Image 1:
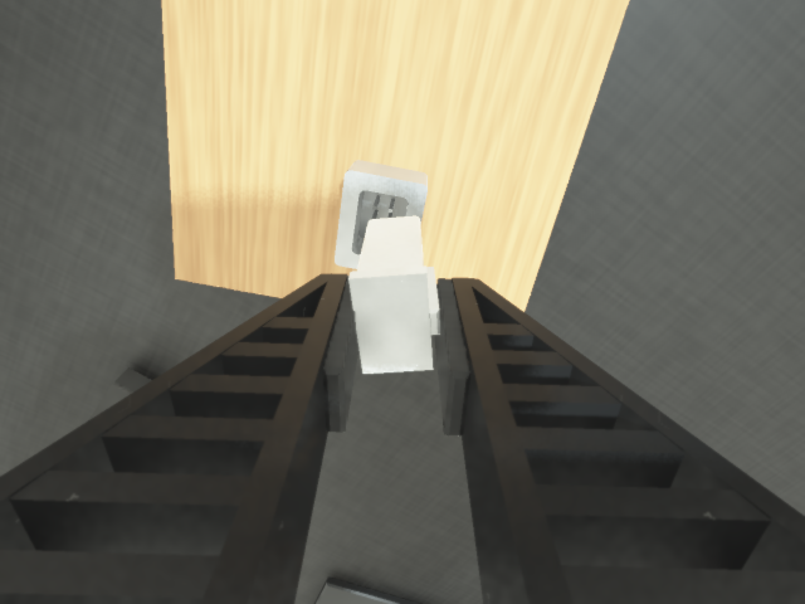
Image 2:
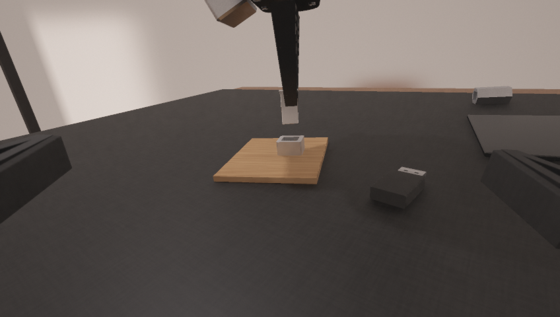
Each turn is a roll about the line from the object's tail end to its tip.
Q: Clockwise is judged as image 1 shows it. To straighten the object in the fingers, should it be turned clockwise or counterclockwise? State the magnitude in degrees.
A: Clockwise, 6.5°
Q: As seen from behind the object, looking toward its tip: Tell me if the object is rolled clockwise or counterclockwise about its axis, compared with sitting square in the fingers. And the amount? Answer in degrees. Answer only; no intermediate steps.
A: Counterclockwise, 6.5°
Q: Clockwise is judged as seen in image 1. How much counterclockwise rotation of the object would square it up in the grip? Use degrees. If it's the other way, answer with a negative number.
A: -6.5
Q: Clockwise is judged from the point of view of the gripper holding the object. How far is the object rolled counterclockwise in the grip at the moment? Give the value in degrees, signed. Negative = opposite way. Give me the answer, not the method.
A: 6.5
